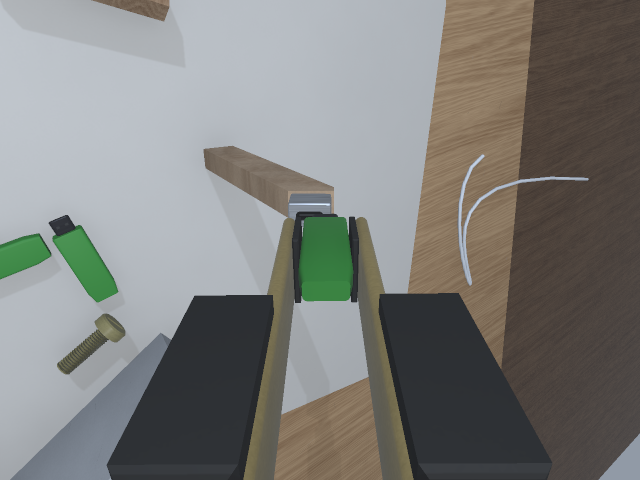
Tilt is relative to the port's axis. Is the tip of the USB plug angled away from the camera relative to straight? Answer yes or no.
no

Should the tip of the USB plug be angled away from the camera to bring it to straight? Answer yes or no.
yes

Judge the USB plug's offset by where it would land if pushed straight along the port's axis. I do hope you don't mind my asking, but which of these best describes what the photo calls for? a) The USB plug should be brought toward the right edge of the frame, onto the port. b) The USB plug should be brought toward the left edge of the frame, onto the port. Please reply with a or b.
b

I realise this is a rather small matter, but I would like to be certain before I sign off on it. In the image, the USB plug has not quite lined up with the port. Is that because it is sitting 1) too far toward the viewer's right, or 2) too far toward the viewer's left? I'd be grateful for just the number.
1
